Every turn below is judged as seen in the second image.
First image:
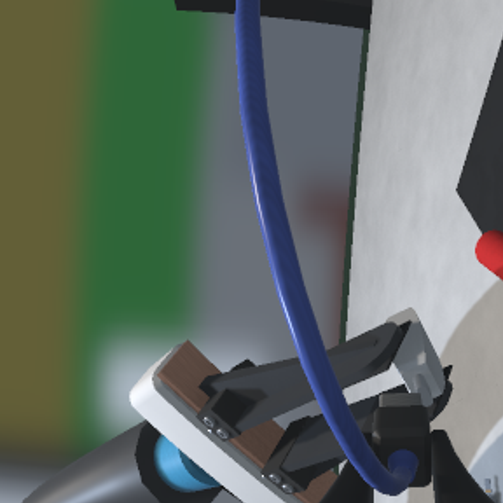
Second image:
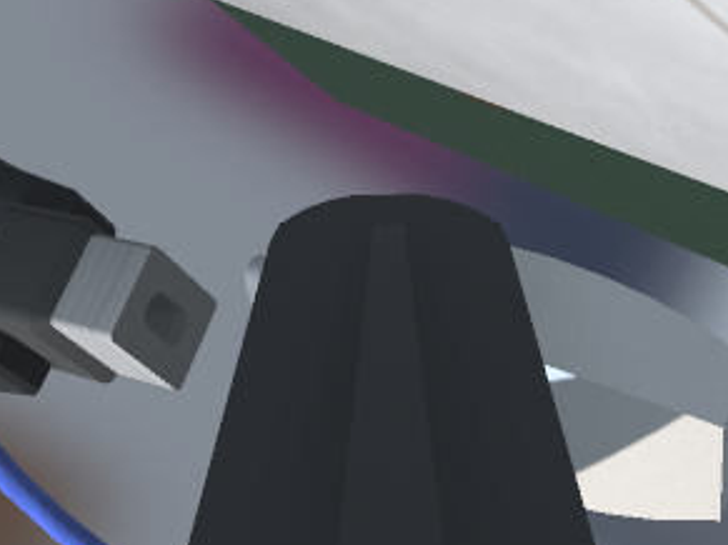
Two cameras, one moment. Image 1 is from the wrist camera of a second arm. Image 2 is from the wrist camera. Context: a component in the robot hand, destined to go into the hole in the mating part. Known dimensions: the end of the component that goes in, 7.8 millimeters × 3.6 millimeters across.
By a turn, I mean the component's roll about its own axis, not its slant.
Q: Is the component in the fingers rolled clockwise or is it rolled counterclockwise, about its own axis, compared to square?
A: counterclockwise
